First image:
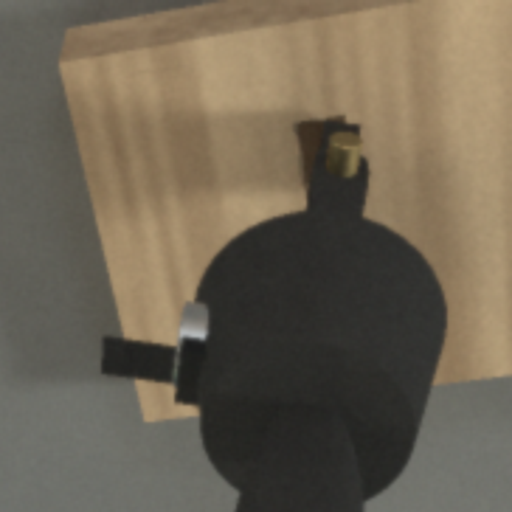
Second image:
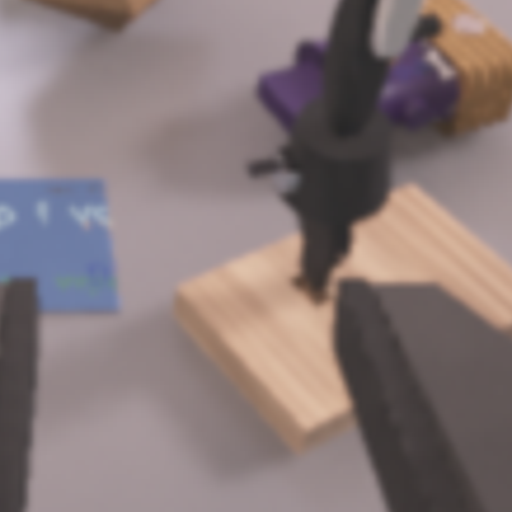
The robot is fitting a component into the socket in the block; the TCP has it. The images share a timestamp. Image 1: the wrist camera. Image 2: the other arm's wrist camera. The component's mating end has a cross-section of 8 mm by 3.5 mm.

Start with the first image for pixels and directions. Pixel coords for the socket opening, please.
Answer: (325, 164)
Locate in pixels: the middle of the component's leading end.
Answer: (335, 158)
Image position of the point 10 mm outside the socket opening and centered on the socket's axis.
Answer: (328, 213)
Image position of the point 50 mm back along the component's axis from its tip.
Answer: (300, 496)
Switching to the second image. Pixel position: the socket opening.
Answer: (311, 288)
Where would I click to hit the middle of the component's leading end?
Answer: (313, 277)
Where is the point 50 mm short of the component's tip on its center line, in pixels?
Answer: (350, 94)
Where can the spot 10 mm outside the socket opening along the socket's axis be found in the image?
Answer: (320, 254)
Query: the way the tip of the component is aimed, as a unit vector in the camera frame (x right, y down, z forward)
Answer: [0.01, 0.64, 0.77]
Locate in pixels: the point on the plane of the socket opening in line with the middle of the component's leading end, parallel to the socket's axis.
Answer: (311, 282)
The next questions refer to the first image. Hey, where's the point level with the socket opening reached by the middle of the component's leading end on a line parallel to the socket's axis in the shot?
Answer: (335, 151)
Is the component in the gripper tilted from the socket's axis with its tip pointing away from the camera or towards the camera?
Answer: towards
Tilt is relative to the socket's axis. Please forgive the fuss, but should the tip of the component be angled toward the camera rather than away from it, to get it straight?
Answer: No
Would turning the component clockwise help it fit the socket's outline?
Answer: No.
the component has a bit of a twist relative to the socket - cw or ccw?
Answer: cw
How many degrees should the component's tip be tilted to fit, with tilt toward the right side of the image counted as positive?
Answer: -5°
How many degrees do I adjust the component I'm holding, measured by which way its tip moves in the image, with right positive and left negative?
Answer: -5°
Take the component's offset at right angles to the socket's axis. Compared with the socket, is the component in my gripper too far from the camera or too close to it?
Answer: It's too close to the camera.
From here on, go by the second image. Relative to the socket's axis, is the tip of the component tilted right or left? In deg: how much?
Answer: right, 2°
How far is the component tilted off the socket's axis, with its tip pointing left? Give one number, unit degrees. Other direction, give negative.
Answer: -2
